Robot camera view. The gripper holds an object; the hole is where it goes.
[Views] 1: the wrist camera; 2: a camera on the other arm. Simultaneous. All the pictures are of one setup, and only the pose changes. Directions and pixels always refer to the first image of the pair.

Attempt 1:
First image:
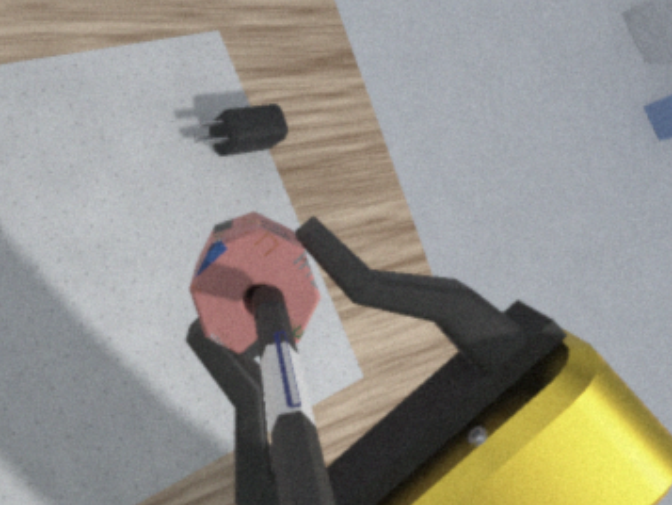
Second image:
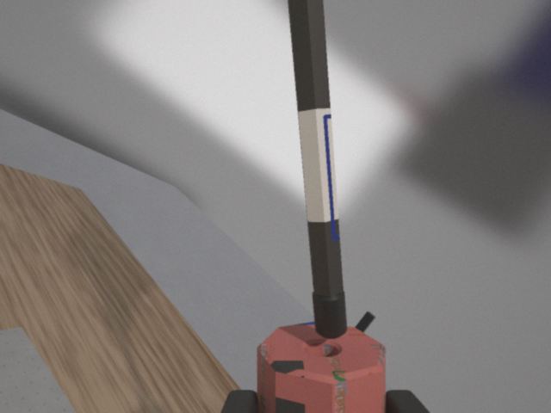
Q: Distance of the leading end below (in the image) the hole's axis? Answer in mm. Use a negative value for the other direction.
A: -1.4
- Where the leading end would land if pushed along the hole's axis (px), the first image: (267, 294)

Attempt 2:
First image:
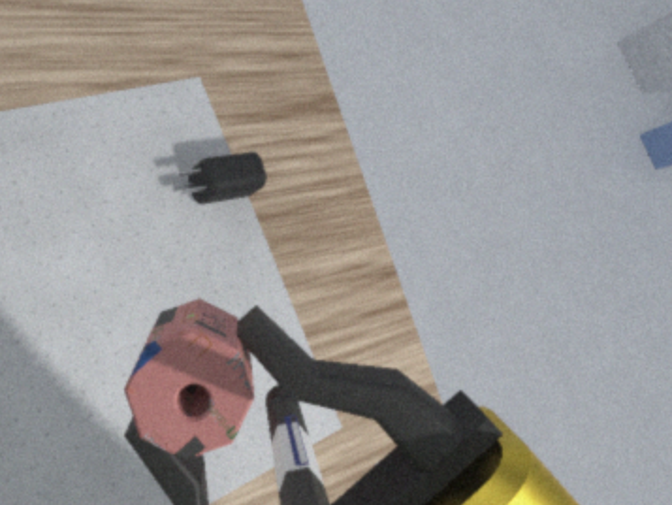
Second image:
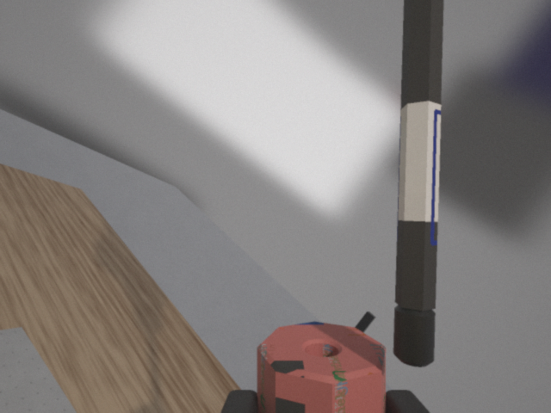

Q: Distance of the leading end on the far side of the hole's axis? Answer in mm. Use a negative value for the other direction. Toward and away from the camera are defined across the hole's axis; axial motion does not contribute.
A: -1.2
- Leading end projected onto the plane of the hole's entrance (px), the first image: (280, 395)

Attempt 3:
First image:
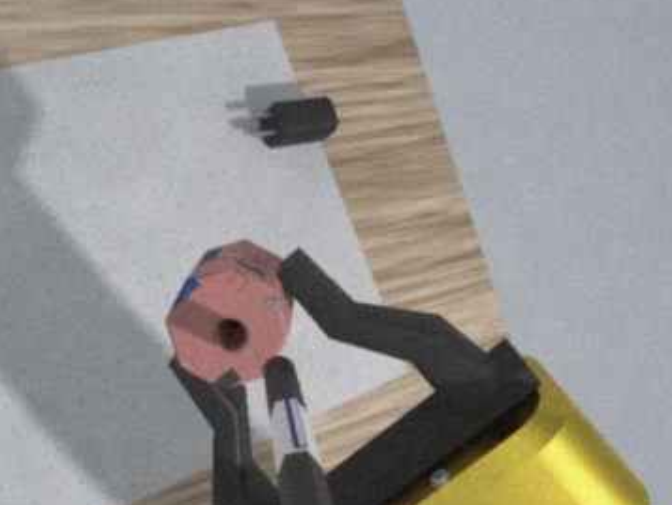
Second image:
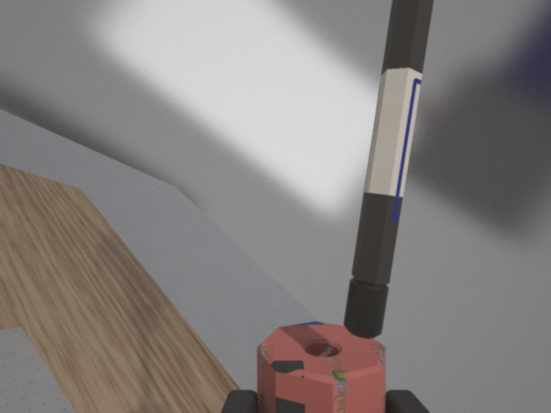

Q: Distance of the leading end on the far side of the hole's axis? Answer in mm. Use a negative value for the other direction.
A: 1.5
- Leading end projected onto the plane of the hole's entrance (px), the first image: (281, 357)

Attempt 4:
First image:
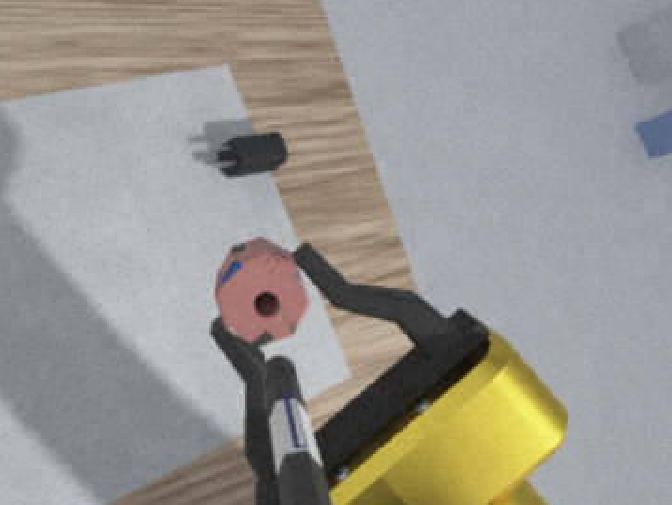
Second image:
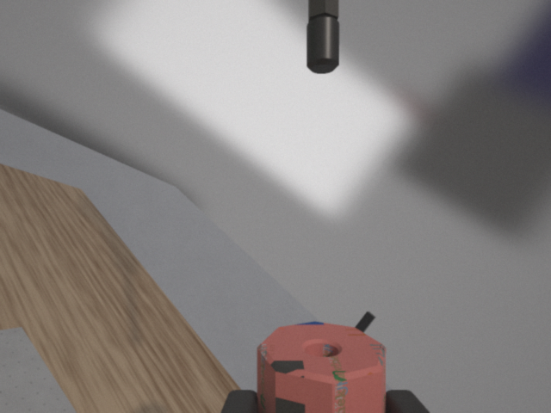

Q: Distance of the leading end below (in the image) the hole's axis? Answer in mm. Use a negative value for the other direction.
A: 0.0
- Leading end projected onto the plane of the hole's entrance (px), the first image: (265, 304)

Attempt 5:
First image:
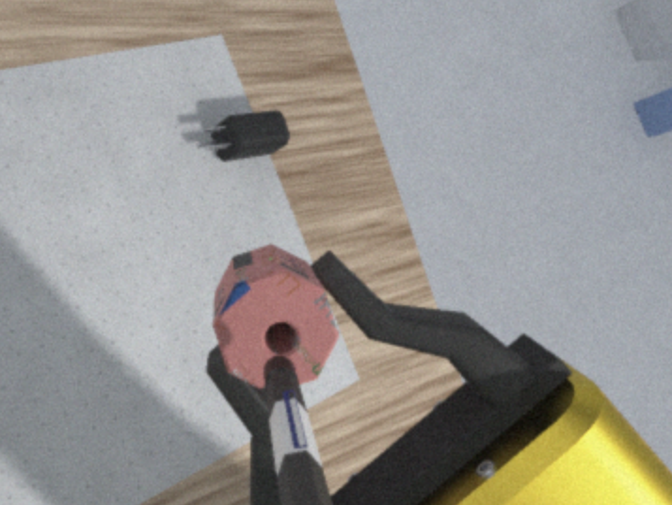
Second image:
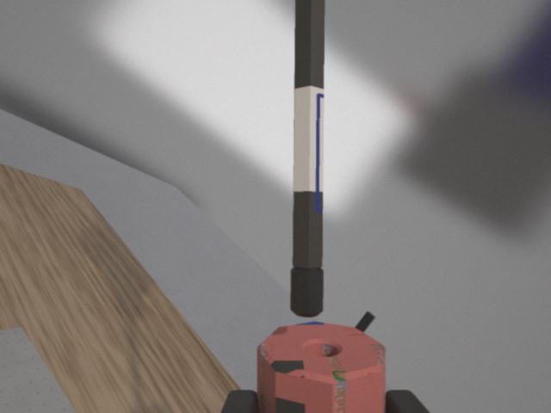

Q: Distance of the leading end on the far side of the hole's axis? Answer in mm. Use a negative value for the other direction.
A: 4.1
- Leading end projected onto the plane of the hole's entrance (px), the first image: (276, 357)

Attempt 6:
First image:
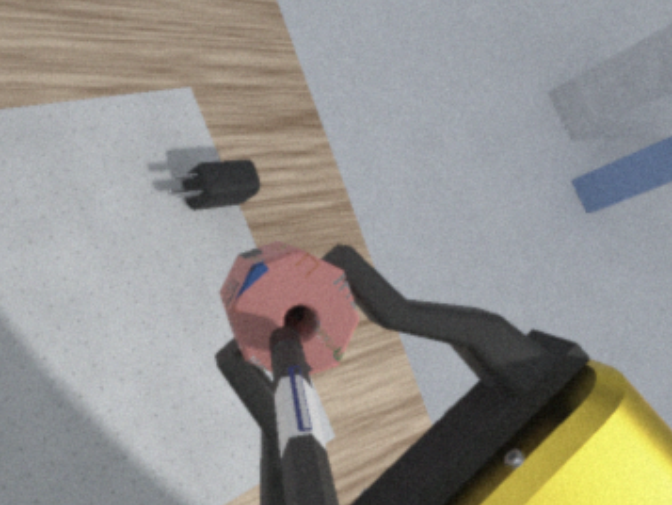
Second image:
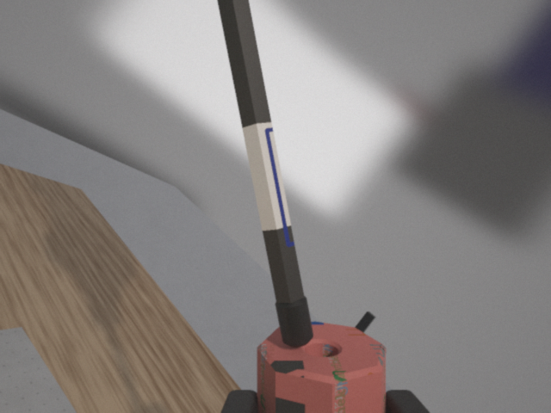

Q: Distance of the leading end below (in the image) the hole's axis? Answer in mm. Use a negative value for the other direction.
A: 3.8
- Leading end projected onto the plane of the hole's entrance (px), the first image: (283, 339)
